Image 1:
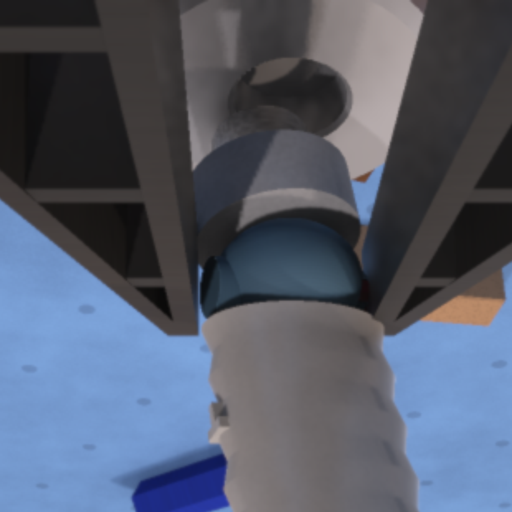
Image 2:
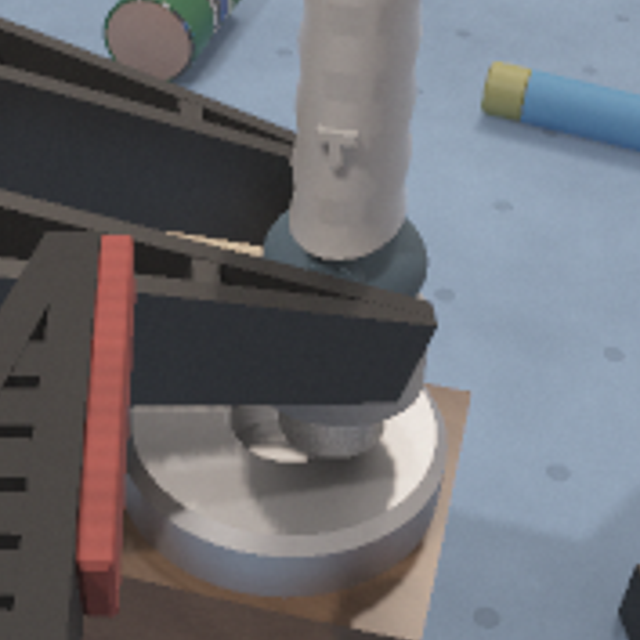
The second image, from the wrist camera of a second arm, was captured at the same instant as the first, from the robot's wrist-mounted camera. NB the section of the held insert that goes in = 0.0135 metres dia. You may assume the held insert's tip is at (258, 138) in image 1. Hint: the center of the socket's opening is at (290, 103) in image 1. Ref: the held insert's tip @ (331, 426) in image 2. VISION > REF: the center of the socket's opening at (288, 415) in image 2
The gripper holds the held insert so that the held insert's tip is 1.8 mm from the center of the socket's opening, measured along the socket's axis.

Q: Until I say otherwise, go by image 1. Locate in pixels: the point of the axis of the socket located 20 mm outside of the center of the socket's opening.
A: (293, 223)

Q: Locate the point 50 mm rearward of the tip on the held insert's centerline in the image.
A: (319, 465)

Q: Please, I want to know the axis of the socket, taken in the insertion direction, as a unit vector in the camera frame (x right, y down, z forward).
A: [0.00, -0.88, 0.47]

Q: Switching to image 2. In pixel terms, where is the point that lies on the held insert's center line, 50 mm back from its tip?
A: (359, 57)

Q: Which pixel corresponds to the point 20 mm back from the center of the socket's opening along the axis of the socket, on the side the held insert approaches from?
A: (298, 296)

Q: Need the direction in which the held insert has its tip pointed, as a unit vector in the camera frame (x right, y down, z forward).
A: [-0.02, 0.87, 0.50]

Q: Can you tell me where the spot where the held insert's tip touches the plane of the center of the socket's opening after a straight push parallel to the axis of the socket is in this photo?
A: (330, 436)

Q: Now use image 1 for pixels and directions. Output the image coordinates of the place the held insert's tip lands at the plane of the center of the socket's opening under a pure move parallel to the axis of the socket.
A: (258, 128)

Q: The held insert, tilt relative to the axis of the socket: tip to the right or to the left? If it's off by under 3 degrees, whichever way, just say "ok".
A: left

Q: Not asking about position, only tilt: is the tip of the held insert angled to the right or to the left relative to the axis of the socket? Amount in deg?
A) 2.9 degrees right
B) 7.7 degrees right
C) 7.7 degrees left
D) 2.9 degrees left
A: C

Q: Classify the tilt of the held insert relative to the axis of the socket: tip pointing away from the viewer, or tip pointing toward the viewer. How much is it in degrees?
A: toward, 0.4 degrees

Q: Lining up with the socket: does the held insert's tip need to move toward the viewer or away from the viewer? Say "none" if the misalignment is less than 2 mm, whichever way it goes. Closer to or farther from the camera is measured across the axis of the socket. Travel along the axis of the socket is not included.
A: toward

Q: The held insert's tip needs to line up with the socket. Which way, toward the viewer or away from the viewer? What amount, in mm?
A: toward, 5 mm

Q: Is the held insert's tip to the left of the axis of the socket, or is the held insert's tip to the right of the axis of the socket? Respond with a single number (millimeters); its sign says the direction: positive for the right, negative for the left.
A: -4

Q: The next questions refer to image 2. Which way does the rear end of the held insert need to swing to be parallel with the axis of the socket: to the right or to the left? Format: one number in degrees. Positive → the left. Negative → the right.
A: -1.3
